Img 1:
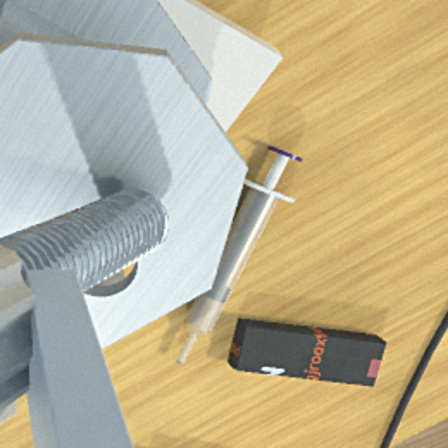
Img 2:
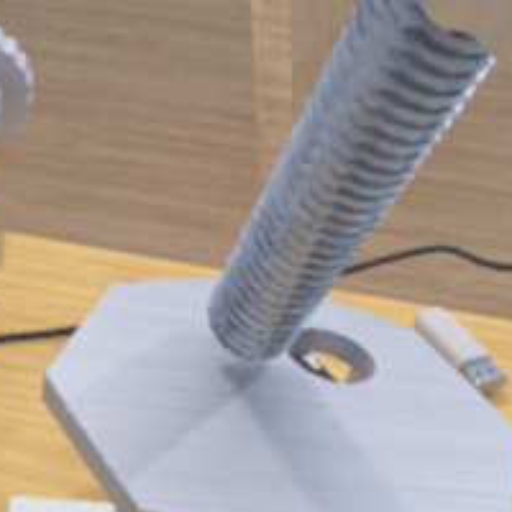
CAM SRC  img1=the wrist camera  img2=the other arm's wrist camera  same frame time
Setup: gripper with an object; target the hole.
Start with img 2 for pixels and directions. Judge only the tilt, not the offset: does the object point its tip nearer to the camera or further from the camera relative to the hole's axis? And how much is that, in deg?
Further, 28 degrees

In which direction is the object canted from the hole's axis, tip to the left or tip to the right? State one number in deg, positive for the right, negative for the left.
-10

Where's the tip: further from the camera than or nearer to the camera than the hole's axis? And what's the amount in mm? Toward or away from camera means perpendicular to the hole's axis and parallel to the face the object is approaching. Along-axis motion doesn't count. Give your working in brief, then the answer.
Img 2: tip at (250, 321), hole at (330, 355)
Img 1: tip at (136, 221), hole at (101, 267)
Let g be the gap along the axis, d the offset away from img 2's camera, and s the offset to the right in img 2
s ≈ -18.9 mm
In img 2 it looks 1.0 mm out along the axis: 0.87 g + 0.49 d + 0.02 s = 1.0
In img 1 it looks 10.5 mm across the axis (right is positive): 0.57 d - 0.82 s = 10.5
Solving: g = 6.5 mm, d = -8.8 mm
=> Nearer, 8.8 mm
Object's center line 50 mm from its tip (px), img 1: (57, 259)
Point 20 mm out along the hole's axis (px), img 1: (103, 302)
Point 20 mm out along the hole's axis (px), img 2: (357, 275)
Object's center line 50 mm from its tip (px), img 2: (337, 177)
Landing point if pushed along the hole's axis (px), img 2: (243, 347)
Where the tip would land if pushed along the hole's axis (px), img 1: (135, 211)
